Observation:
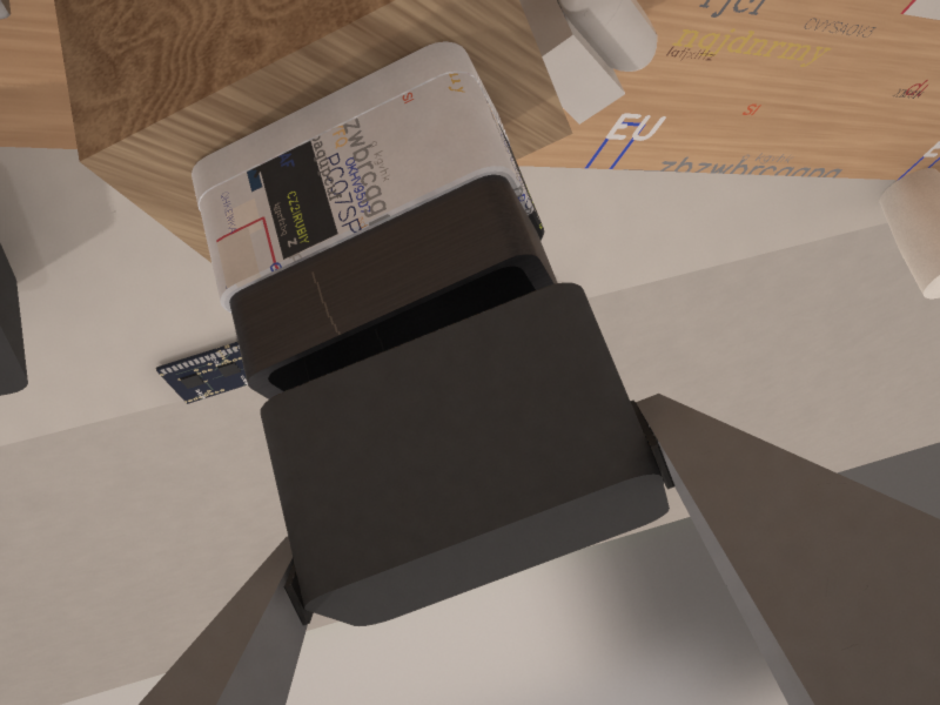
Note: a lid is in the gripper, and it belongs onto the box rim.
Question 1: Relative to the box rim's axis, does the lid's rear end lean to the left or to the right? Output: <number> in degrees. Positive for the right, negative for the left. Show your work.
Leading end at (436, 374)
30 mm back along its center line: (489, 536)
If it were straight, that would be at (489, 536)
The difference has a component of 0.0 px to the right
At about 6.25 px/mm, that's 0.0 / 6.25 = 0.0 mm
Its rear end leans asin(0.0 / 30) = 0° that way
So: 0
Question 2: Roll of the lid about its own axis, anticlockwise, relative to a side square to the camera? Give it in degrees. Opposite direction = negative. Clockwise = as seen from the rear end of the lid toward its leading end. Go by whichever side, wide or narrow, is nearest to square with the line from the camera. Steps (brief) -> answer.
Across its leading end, its midline runs from (287, 433) to (590, 313)
Square to the camera, that would run from (279, 425) to (592, 324)
So it's rolled about 9° anticlockwise
So: 9
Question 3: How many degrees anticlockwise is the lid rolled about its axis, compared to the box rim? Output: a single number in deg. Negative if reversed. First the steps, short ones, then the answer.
Across its leading end, its midline runs from (287, 433) to (590, 313)
Matched to the box rim, that would run from (293, 437) to (588, 308)
So it's rolled about 4° clockwise
So: -4
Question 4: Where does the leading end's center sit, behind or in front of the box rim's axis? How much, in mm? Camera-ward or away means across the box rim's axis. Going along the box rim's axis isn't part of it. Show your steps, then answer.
Leading end at (436, 374), box rim at (413, 346)
Gap along the axis ≈ 6.9 mm
Pushed straight on, it lands at (425, 340)
Its miss has a component of 1.3 px toward the viewer
Scale that way ≈ 2.55 px/mm
Offset = 1.3 / 2.55 = 0.5 mm
So: 0.5 mm in front
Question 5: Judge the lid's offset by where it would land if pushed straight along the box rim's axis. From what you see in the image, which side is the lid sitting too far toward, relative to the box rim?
The right
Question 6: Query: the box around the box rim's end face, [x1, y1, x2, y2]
[237, 247, 572, 427]
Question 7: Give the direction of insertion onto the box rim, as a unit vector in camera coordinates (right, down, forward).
[-0.29, -0.85, 0.43]
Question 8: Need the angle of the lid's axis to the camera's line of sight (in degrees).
65
